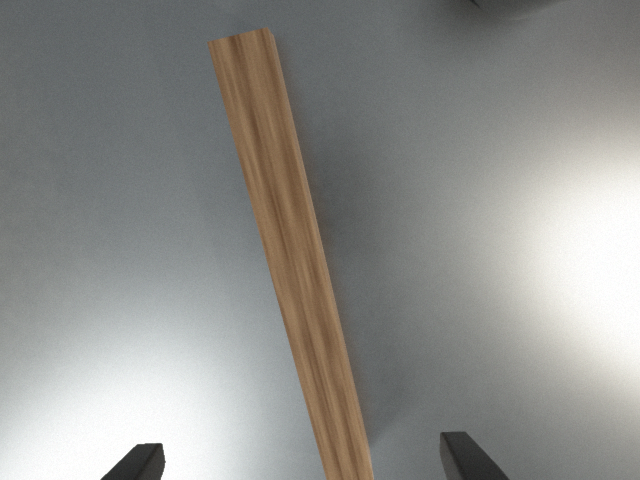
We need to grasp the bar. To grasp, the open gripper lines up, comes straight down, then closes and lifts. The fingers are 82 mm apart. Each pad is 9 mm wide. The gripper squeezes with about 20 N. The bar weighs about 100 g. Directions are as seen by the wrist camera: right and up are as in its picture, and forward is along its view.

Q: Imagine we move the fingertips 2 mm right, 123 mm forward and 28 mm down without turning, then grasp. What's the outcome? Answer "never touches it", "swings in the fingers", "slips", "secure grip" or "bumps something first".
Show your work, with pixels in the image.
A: Open fingertips: (242, 400) and (385, 395)
Their height above the table: 8 mm
Way in: clear.
The fingers overlap it by 19 mm from their tips.
Width at the pads: 26 mm
Once gripped, the pads press on it about 5° from head-on.
Weight: about 100 g
Center of mass: (304, 287), 72 mm horizontally from the middle of where it's gripped
The pads can hold that.
Answer: secure grip

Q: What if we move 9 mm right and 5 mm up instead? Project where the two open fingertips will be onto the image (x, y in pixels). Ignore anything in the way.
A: (194, 435) and (470, 425)

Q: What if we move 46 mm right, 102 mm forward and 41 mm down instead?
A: (319, 439) and (476, 433)

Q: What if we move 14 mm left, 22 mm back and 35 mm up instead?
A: (76, 353) and (405, 339)
